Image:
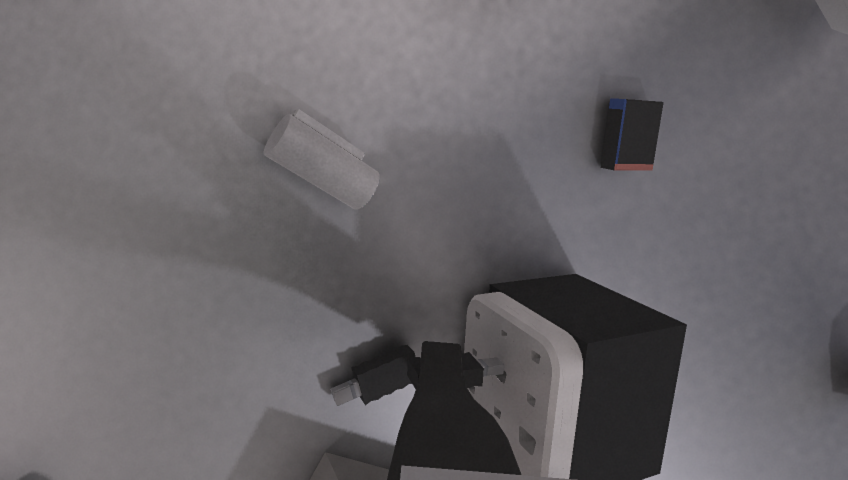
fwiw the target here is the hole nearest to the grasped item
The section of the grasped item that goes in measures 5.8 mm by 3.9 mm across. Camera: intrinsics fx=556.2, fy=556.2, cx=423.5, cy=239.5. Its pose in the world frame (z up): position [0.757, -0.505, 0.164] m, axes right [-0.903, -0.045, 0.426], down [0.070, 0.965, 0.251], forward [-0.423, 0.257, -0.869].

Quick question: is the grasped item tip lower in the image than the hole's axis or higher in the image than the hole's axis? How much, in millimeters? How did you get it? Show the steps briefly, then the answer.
Tip at [500, 366], hole at [500, 374]
Gap along the axis ≈ 0.7 mm
Pushed straight in, it lands at [502, 365]
Its miss has a component of 8.0 px toward the top of the picture
Scale that way ≈ 3.14 px/mm
Offset = 8.0 / 3.14 = 2.5 mm
=> higher, 2.5 mm

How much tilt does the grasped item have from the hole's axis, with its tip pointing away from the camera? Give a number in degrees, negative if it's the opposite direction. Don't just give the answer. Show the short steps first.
Tip at [500, 366]
30 mm back along its center line: [412, 375]
If it were straight, that would be at [417, 382]
The difference has a component of 4.0 px further from the camera
At about 1.24 px/mm, that's 4.0 / 1.24 = 3.2 mm
Its tail end leans asin(3.2 / 30) = 6° that way, so its tip points nearer to the camera
=> -6

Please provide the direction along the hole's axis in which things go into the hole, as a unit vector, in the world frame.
[-1.00, 0.00, 0.00]

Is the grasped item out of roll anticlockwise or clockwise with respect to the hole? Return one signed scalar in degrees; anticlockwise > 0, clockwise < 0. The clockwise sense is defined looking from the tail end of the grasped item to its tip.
1

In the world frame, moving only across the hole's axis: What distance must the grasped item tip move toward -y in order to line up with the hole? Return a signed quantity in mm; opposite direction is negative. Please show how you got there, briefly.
Move toward the bottom of the picture ≈ 2.6 mm, along [0.00, 0.84, 0.54]
Move further from the camera ≈ 2.3 mm, along [0.00, 0.54, -0.84]
y: 2.6 × 0.84 + 2.3 × 0.54 = 3.4 mm
=> -3.4

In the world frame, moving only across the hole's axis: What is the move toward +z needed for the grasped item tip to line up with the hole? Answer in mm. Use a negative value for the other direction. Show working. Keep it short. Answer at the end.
Move toward the bottom of the picture ≈ 2.6 mm, along [0.00, 0.84, 0.54]
Move further from the camera ≈ 2.3 mm, along [0.00, 0.54, -0.84]
z: 2.6 × 0.54 + 2.3 × -0.84 = -0.5 mm
=> -0.5

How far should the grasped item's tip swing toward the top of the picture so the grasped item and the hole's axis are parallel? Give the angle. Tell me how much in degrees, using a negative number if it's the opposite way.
5

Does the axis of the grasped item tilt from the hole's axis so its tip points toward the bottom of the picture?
yes

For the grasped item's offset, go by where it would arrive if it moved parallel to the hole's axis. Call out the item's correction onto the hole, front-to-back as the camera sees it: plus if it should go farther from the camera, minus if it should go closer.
+2.3 mm

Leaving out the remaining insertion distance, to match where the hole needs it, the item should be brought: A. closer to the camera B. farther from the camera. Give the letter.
B

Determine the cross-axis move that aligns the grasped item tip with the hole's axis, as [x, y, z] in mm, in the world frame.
[0.0, 3.4, -0.6]

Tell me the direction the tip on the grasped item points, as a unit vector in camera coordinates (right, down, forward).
[0.95, -0.02, 0.30]

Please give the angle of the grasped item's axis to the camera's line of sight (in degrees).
65 degrees

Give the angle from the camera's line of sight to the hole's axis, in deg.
59 degrees
